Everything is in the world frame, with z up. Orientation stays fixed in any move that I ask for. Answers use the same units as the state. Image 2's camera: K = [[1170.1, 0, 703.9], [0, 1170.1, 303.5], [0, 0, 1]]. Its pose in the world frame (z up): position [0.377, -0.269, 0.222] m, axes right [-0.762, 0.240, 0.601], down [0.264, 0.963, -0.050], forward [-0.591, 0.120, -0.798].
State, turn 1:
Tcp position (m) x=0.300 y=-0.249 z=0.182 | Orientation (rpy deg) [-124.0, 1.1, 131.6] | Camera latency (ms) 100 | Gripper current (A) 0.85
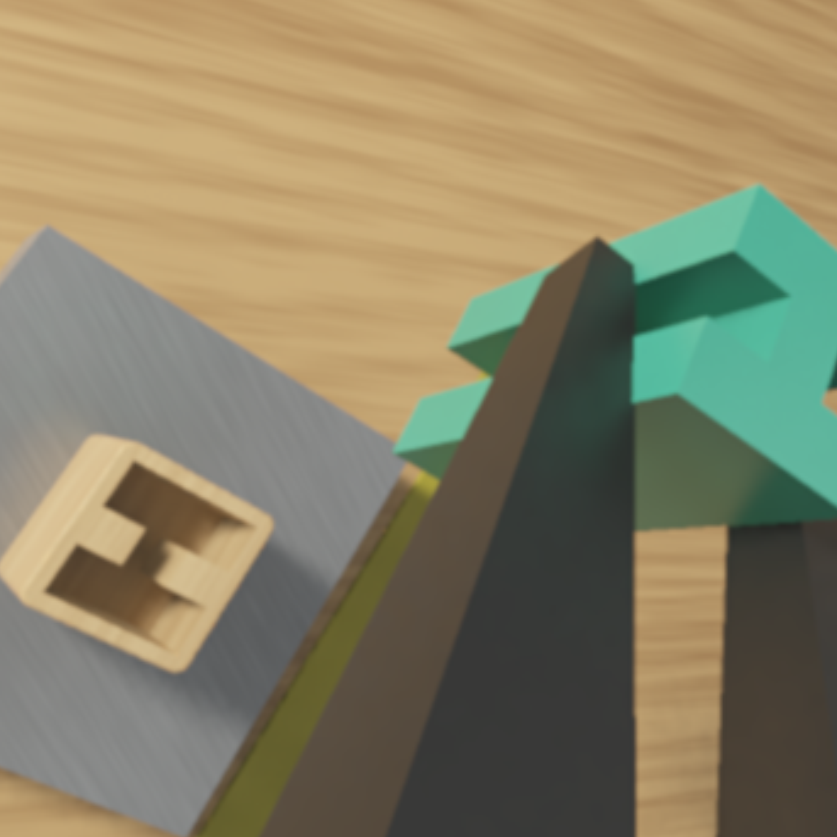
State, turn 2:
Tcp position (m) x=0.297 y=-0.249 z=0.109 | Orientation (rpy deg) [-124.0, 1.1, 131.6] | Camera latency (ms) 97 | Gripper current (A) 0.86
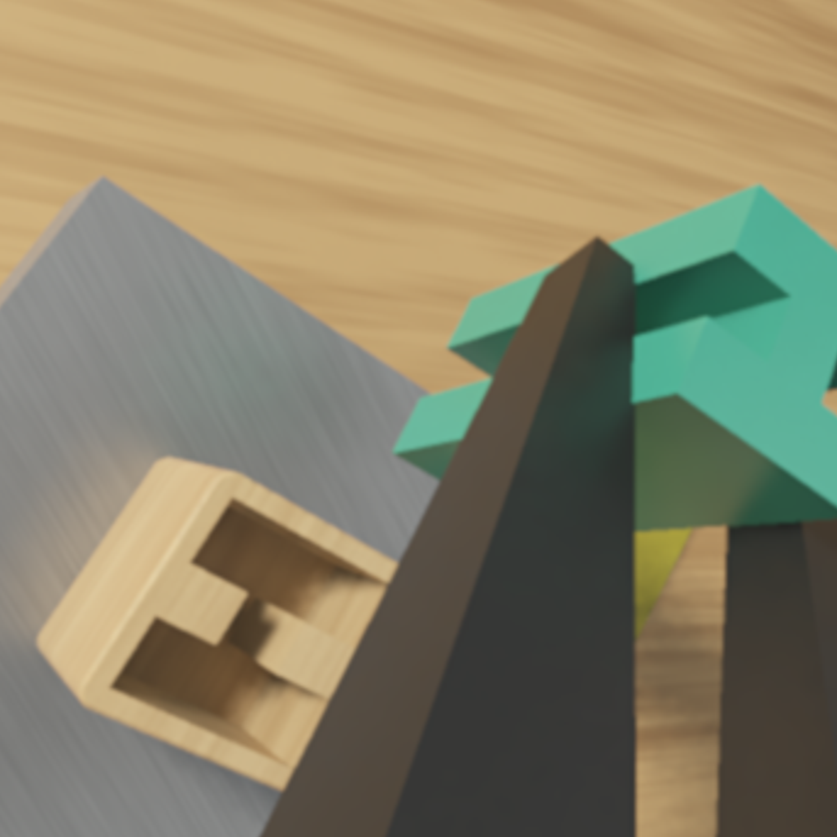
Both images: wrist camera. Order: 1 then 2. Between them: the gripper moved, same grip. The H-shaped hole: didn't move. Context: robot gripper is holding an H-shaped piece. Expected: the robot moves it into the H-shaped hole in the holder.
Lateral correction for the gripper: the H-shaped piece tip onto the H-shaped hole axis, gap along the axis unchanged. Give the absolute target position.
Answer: x=0.335 y=-0.232 z=0.109
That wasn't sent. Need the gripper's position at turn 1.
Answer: x=0.300 y=-0.249 z=0.182
